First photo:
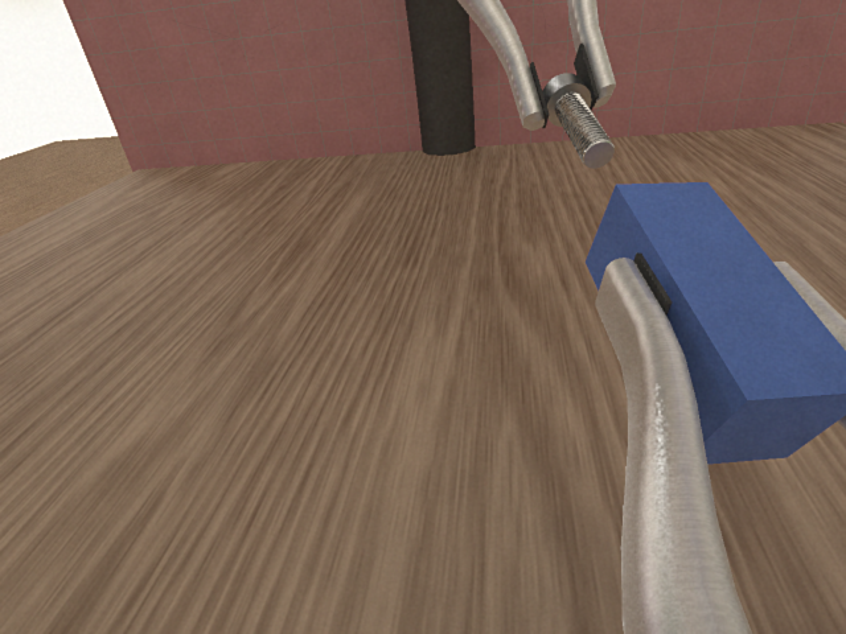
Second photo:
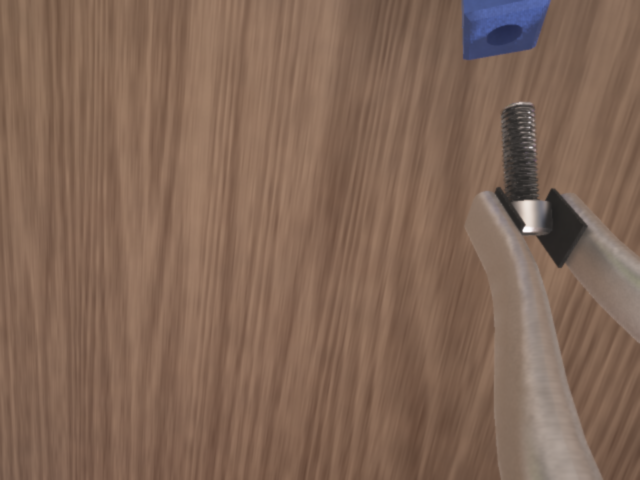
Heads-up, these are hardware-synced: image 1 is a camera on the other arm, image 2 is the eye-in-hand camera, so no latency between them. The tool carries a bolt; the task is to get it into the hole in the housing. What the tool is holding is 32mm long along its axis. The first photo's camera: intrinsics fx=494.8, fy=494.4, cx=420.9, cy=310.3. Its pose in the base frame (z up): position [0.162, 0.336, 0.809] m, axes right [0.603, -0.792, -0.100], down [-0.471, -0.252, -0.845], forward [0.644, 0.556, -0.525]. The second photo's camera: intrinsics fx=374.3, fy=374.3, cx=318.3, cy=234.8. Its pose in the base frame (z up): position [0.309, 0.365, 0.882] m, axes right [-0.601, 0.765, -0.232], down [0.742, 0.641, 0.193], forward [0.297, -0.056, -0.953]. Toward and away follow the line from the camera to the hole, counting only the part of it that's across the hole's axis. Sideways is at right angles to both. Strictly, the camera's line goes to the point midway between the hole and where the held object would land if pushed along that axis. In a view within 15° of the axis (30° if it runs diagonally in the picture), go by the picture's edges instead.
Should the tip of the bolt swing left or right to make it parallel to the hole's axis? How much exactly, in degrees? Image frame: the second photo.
0°
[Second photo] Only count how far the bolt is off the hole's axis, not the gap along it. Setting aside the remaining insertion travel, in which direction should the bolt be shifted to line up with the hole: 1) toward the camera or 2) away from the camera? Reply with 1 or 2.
2
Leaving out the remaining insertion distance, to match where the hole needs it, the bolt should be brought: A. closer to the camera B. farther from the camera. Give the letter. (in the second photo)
B
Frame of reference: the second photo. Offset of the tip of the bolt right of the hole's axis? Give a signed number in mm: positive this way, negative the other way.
2.3
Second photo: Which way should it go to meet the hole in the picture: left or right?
Left
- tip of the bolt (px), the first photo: (599, 155)
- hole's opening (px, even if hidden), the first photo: (638, 219)
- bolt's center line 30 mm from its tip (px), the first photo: (563, 97)
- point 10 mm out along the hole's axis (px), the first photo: (621, 192)
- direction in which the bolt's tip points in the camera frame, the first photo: [0.10, 0.75, -0.65]
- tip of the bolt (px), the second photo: (517, 108)
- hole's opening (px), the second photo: (504, 35)
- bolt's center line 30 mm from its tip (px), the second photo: (522, 225)
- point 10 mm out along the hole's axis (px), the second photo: (505, 70)
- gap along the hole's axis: 21.8 mm
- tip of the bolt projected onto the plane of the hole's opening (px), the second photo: (513, 28)
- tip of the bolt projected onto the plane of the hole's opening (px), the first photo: (633, 211)
